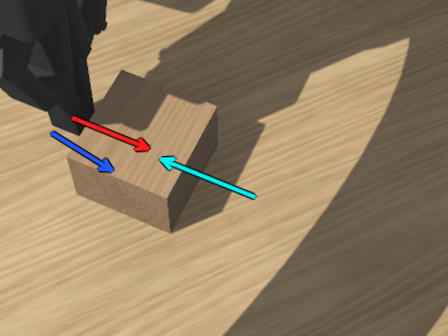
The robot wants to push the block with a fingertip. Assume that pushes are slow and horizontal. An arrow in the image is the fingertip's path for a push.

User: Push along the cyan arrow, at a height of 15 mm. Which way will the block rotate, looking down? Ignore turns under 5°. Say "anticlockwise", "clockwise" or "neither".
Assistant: neither
